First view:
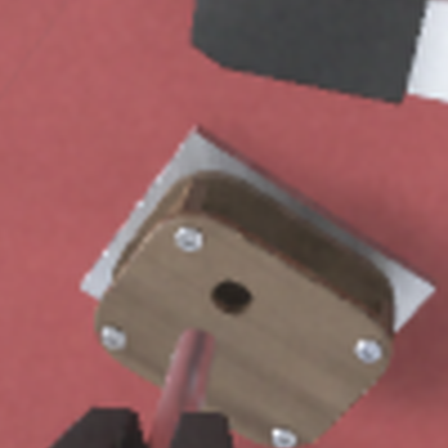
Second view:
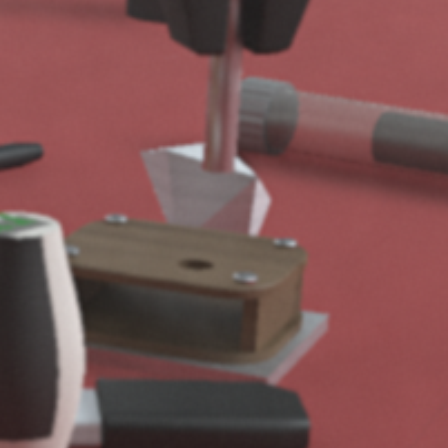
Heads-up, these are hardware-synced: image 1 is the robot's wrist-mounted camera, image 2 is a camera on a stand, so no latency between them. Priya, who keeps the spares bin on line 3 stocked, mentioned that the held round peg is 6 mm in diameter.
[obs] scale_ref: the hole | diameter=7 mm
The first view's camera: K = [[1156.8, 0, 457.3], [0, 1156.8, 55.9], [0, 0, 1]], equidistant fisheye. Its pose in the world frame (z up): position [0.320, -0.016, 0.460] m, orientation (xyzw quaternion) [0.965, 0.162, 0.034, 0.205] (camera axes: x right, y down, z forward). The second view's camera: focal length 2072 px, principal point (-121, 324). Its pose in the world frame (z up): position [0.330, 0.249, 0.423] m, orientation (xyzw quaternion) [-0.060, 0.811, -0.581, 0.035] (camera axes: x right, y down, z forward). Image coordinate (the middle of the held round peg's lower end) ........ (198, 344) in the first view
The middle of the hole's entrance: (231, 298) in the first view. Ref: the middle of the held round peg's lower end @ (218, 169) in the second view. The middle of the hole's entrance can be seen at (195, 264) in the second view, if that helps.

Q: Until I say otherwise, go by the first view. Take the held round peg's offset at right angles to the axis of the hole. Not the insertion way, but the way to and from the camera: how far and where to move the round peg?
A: 5.5 mm farther from the camera
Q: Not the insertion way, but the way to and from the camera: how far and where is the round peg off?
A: 5.5 mm too close to the camera
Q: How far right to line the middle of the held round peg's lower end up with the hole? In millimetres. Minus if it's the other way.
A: +2.9
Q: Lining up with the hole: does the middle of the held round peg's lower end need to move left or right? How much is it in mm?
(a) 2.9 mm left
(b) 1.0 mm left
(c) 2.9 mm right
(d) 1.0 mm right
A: c
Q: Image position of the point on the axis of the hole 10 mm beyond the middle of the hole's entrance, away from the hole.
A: (221, 335)
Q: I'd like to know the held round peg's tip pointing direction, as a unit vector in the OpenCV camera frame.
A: [0.00, -0.41, 0.91]
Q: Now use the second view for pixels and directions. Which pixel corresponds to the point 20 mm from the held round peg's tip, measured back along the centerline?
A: (225, 63)
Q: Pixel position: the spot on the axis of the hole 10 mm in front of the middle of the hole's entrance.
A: (198, 214)
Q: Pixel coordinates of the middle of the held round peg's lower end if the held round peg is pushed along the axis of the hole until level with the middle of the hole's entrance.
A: (211, 273)
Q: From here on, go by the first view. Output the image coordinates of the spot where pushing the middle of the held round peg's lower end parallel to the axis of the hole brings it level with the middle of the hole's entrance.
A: (222, 267)
